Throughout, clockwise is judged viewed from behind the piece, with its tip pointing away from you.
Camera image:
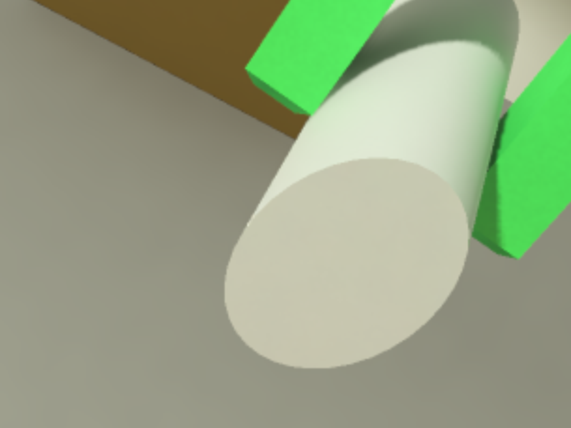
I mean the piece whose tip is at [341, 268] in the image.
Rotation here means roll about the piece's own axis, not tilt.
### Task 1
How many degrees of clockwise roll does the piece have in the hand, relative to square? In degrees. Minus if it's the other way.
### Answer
-12
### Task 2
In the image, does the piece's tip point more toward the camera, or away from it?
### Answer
Toward
